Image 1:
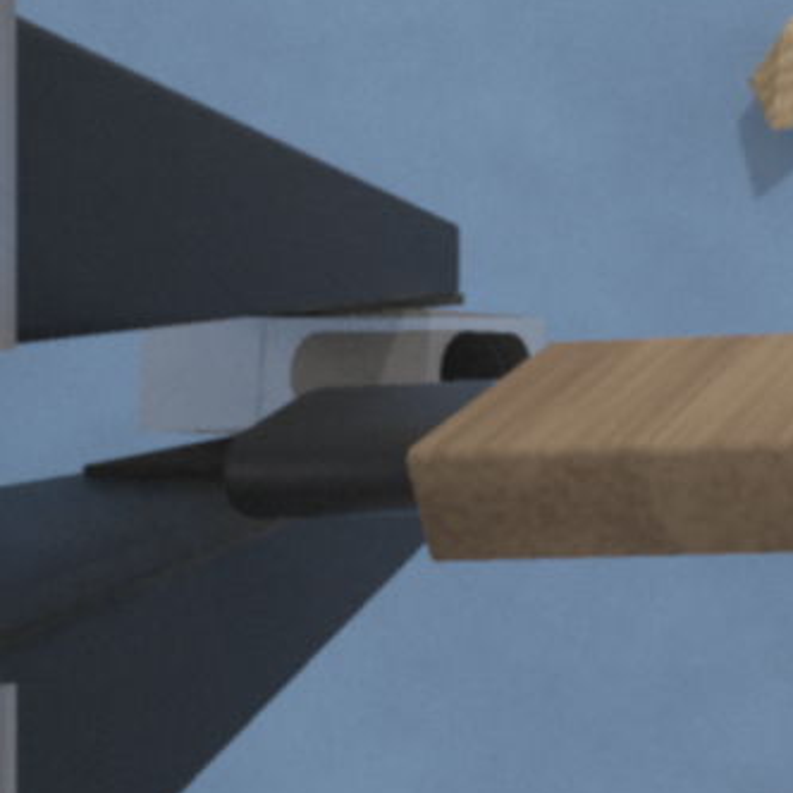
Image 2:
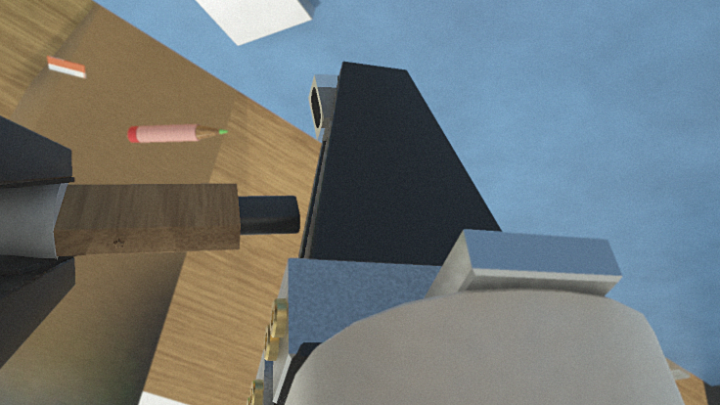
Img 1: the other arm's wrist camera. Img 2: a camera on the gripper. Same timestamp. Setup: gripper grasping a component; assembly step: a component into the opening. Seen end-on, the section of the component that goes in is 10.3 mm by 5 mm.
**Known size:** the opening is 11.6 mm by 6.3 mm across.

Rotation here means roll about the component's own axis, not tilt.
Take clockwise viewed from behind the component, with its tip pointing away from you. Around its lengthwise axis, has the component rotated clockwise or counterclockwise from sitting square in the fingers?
Clockwise
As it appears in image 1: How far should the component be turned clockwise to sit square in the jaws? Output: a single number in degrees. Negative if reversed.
-31
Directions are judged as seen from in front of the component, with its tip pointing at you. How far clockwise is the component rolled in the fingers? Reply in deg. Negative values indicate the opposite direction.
-31
